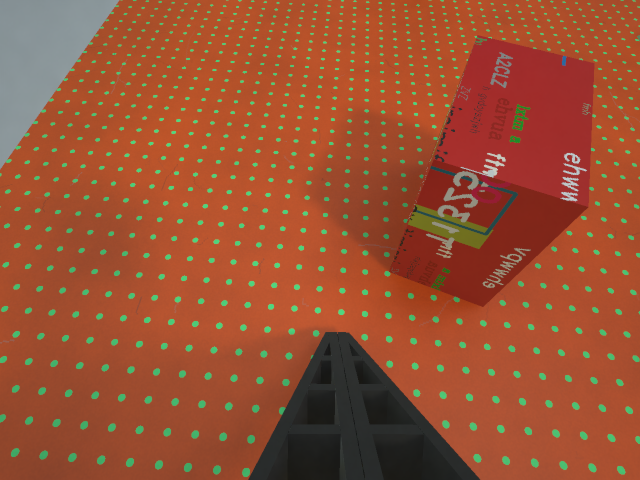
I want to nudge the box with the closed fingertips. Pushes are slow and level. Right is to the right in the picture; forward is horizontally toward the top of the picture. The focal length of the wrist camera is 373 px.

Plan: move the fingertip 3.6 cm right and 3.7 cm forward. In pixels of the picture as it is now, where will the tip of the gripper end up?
(418, 259)

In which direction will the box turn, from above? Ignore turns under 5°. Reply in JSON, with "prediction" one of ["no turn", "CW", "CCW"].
{"prediction": "no turn"}

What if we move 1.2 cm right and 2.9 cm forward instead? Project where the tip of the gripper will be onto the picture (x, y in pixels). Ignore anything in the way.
(364, 274)
